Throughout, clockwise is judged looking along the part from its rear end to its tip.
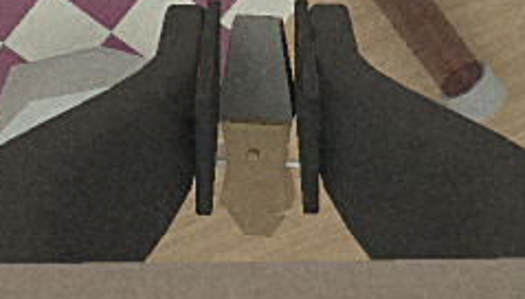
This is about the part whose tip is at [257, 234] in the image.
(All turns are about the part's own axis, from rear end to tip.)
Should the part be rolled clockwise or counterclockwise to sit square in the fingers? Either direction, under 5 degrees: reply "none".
Counterclockwise

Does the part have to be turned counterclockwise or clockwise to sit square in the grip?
Counterclockwise
